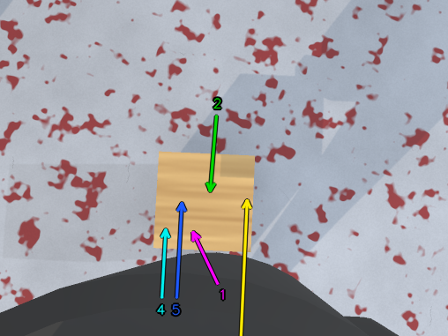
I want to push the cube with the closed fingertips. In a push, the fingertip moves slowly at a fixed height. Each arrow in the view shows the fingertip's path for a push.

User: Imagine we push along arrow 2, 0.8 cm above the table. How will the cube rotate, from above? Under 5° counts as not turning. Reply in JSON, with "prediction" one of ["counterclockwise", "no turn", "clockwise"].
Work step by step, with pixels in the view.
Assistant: The push goes from (216, 116) to (210, 190).
In the view, it goes mostly down.
The center of mass is at (207, 204).
The push's line passes through the center of mass.
Pushing down, through the center of mass, slides it with almost no turn.
Answer: {"prediction": "no turn"}
